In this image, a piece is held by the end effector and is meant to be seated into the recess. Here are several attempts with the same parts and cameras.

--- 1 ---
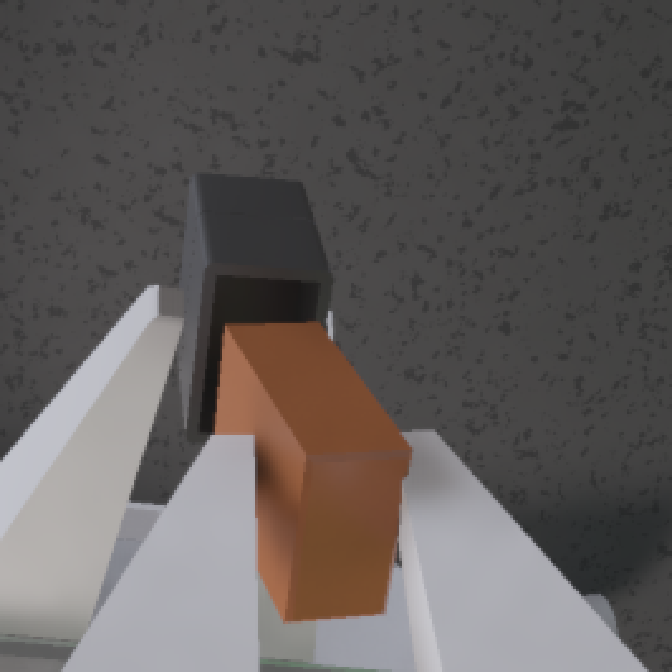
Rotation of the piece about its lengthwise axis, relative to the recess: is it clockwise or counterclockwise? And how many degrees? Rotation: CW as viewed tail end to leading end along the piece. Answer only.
1.1° counterclockwise
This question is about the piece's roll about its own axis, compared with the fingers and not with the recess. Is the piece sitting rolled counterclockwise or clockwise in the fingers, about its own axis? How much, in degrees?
6.7° clockwise
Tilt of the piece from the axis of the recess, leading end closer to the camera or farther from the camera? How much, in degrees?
2.4° closer
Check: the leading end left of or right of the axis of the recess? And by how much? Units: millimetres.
0.4 mm left
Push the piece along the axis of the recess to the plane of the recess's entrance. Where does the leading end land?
[257, 375]

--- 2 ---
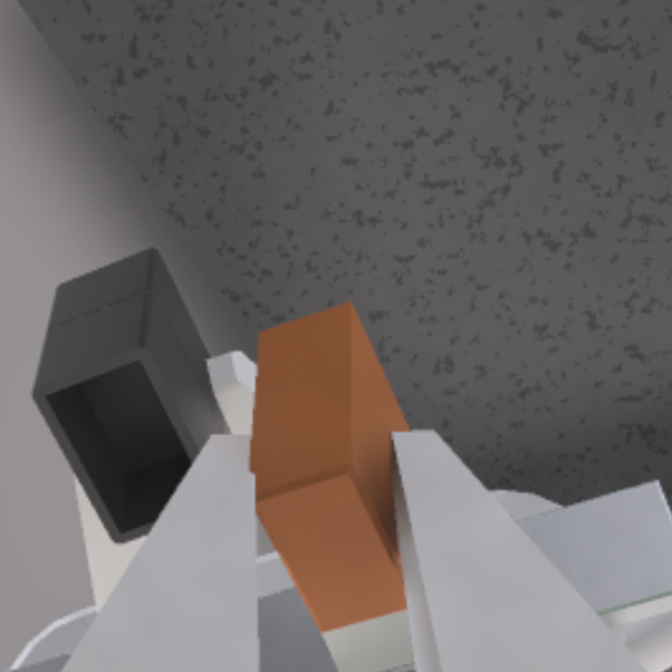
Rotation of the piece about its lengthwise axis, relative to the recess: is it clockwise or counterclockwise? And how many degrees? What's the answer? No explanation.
0.4° counterclockwise
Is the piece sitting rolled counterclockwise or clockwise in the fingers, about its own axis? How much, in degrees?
22.5° counterclockwise
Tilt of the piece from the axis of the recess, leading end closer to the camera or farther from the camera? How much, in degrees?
7.2° closer
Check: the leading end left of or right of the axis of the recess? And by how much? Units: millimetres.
22.7 mm right
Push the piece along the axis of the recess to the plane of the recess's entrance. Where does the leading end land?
[336, 375]
